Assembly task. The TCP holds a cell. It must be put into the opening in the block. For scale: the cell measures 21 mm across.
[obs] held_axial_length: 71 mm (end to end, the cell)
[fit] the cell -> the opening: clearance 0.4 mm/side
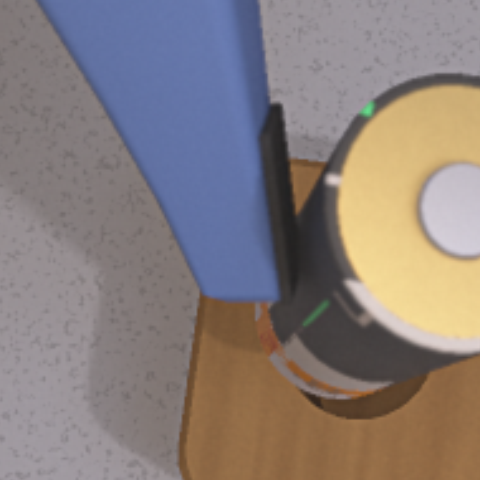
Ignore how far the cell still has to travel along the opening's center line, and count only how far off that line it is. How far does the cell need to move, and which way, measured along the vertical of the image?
0.9 mm toward the top
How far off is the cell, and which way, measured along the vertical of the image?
0.9 mm toward the bottom
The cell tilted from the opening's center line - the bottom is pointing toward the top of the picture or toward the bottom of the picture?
Up
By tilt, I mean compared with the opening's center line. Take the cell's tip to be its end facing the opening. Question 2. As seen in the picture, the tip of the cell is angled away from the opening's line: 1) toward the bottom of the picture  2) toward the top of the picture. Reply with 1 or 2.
2
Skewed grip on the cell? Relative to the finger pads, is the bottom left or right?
Left
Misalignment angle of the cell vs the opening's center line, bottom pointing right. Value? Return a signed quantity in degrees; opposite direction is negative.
-16
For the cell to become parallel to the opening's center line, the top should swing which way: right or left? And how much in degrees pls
16° left
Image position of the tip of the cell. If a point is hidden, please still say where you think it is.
[338, 316]
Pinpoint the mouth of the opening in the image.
[359, 344]
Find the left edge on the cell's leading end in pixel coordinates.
[255, 313]
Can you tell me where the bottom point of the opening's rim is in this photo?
[359, 419]
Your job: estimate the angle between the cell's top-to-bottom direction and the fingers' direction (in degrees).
55
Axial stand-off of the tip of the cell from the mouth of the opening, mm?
Unclear from nearly end-on: roughly 16 to 36 mm. A side view would settle it.
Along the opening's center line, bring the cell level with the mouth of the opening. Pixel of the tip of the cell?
[359, 351]
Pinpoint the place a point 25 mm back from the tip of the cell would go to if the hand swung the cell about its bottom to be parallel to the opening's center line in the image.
[306, 261]
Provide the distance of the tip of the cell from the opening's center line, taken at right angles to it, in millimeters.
0.9
